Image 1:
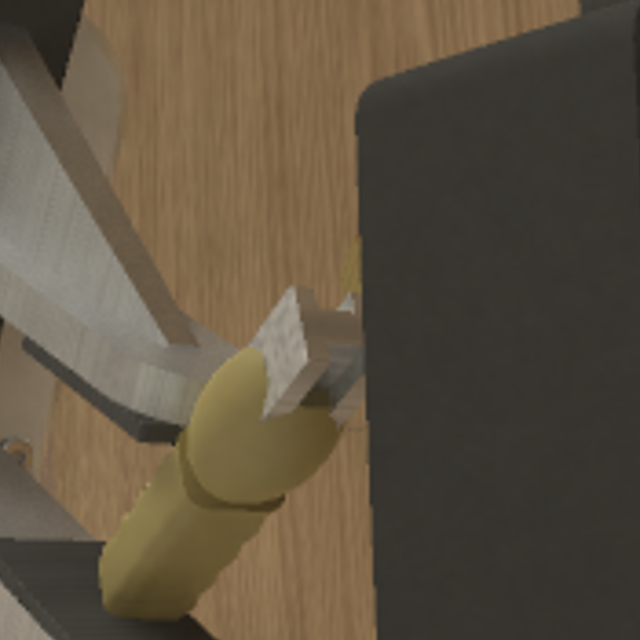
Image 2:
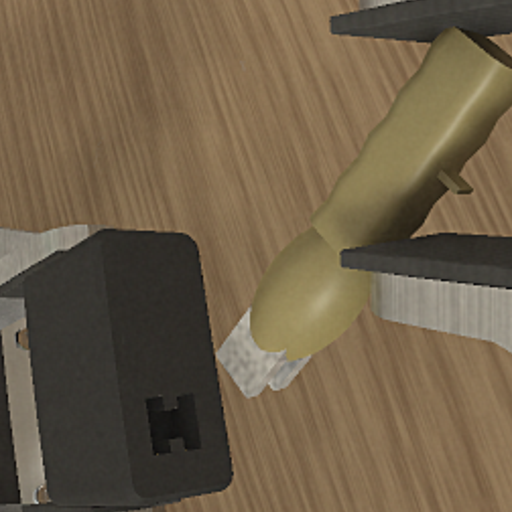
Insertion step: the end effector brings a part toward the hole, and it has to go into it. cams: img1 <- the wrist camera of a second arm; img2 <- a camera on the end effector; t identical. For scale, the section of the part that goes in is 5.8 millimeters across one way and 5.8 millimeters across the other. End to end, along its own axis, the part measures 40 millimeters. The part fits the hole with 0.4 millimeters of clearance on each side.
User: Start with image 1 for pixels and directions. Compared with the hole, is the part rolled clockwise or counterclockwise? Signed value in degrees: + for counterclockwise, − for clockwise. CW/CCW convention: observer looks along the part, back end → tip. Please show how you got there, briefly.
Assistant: Across its tip, its midline runs from [298, 322] to [380, 331]
Matched to the hole, that would run from [300, 328] to [379, 325]
So it's rolled about 8° counterclockwise
Answer: +8
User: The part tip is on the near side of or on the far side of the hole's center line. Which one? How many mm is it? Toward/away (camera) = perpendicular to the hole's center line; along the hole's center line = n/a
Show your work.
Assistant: Image 1: tip at [340, 326], hole at [461, 246]
Image 2: tip at [249, 372], hole at [173, 423]
Let g be the gap along the axis, d the offset away from image 1's camera, and s the offset downward in image 1
s ≈ 3.8 mm
In image 1 it looks 8.2 mm out along the axis: 0.63 g - 0.78 d + 0.03 s = 8.2
In image 2 it looks 8.5 mm out along the axis: 0.56 g + 0.82 d + 0.13 s = 8.5
Solving: g = 13.5 mm, d = 0.5 mm
Answer: Far side, 0.5 mm
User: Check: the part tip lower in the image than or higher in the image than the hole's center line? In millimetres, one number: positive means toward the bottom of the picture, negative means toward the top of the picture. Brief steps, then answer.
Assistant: Tip at [340, 326], hole at [461, 246]
Gap along the axis ≈ 13.5 mm
Pushed straight in, it lands at [478, 313]
Its miss has a component of 68.9 px toward the bottom of the picture
Scale that way ≈ 18.32 px/mm
Offset = 68.9 / 18.32 = 3.8 mm
Answer: +3.8
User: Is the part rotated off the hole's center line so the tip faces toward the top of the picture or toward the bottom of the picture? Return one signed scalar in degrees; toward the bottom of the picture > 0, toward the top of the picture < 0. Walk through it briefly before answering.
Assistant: Tip at [340, 326]
30 mm back along its center line: [179, 537]
If it were straight, that would be at [132, 348]
The difference has a component of 189.4 px toward the bottom of the picture
At about 12.62 px/mm, that's 189.4 / 12.62 = 15.0 mm
Its back end leans asin(15.0 / 30) = 30° that way, so its tip points toward the top of the picture
Answer: -30
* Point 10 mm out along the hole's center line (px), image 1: [357, 262]
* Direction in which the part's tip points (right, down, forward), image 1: [0.47, -0.48, -0.74]
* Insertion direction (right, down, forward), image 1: [0.61, 0.02, -0.79]
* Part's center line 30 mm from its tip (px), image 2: [426, 140]
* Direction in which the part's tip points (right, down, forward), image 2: [-0.49, 0.75, 0.44]
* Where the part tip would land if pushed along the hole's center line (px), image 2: [176, 391]
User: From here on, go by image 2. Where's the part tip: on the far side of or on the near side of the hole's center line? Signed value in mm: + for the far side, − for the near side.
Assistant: +1.3
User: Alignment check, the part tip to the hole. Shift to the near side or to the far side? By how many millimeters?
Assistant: Near side, 1.3 mm
